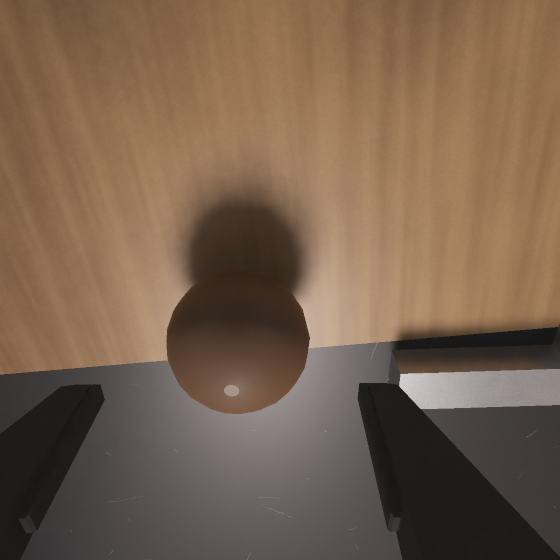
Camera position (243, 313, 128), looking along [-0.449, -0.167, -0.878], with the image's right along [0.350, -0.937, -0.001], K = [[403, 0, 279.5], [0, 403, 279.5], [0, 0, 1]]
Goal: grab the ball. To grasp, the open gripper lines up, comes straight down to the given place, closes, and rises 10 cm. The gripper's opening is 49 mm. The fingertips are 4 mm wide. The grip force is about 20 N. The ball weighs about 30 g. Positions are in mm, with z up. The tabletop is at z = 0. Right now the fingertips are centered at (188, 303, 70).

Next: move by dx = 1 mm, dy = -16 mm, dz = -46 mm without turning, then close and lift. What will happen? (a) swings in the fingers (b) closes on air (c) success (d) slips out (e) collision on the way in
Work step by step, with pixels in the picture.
Open fingertips: (219, 289) and (383, 288)
Their height above the table: 24 mm
Way in: a finger hits the ball at (212, 317).
Answer: e
